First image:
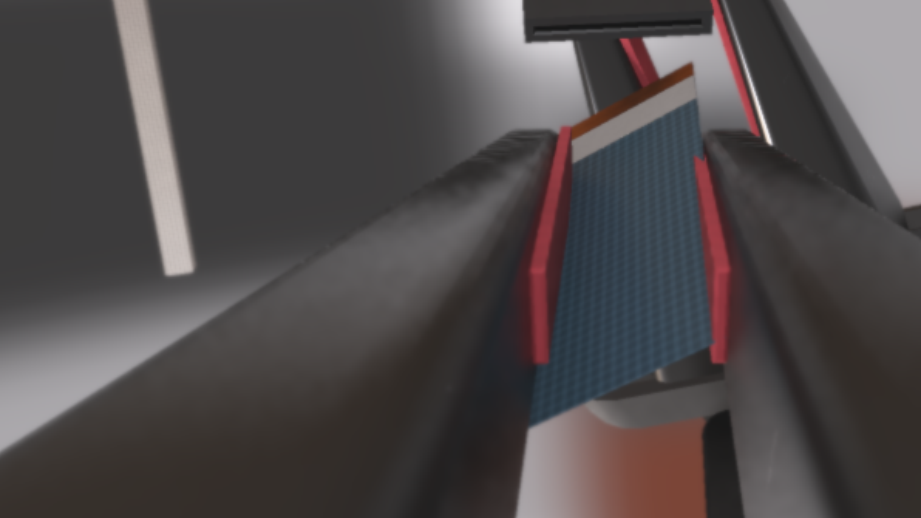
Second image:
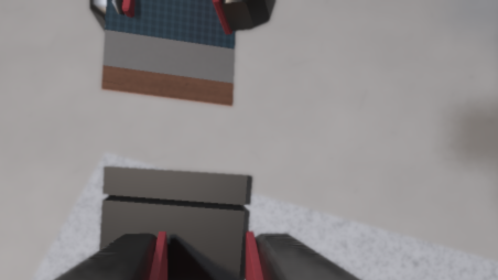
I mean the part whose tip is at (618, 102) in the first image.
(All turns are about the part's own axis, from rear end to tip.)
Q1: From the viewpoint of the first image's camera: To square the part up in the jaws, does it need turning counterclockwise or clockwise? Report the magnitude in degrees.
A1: 31 degrees clockwise
